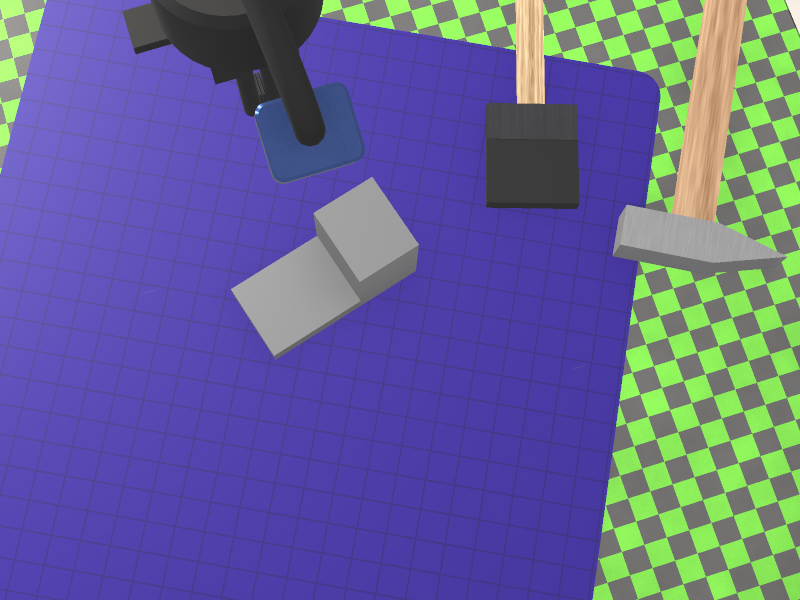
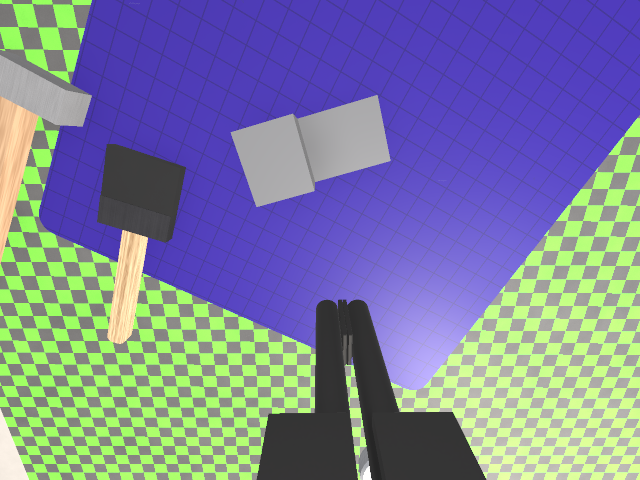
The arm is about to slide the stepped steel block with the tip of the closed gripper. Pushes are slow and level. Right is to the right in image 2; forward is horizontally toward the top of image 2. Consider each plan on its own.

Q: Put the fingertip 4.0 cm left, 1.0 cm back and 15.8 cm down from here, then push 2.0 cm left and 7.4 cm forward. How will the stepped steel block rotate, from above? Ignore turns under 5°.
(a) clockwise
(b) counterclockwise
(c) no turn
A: a

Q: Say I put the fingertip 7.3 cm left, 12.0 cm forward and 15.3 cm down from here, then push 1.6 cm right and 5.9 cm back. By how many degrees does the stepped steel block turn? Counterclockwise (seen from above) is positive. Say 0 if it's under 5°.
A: 20

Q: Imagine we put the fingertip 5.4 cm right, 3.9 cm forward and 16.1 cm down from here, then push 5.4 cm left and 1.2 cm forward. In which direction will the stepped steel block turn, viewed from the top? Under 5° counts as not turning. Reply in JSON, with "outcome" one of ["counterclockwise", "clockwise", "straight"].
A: {"outcome": "counterclockwise"}

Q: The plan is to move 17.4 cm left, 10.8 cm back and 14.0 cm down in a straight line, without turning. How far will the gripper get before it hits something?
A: All the way

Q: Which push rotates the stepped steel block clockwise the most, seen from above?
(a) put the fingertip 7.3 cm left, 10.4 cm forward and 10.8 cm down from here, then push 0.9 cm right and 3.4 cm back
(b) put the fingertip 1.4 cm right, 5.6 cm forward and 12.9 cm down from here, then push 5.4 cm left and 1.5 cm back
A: (b)

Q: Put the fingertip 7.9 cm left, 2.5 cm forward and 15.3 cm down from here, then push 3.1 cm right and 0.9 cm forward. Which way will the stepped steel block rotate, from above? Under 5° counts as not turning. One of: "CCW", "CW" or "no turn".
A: CCW

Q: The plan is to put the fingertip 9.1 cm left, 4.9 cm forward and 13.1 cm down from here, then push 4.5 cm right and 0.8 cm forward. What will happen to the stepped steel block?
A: It slides along with almost no turn.
